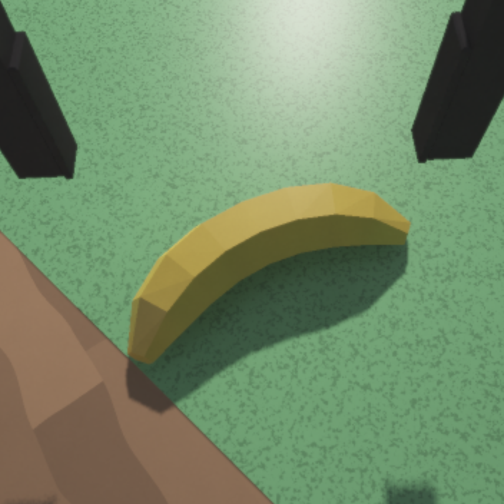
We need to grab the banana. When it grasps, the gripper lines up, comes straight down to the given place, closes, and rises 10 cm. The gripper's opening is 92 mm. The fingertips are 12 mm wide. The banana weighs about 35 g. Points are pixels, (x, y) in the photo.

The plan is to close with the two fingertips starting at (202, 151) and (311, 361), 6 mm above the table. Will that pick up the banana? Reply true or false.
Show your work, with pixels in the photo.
Way in: clear.
The fingers overlap it by 17 mm from their tips.
Width at the pads: 26 mm
Once gripped, the pads press on it head-on.
Weight: about 35 g
Center of mass: (258, 246), 5 mm horizontally from the middle of where it's gripped
The pads can hold that.
Answer: true
